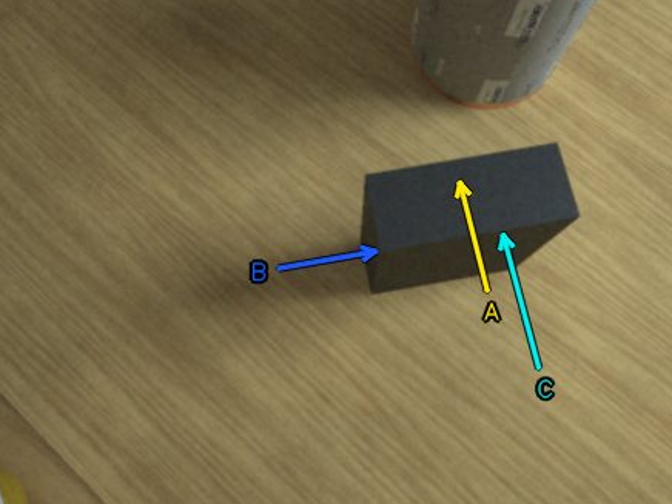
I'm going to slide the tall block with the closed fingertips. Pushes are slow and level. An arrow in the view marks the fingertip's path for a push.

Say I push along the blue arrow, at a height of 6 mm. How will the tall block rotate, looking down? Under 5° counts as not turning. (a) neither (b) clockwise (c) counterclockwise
a
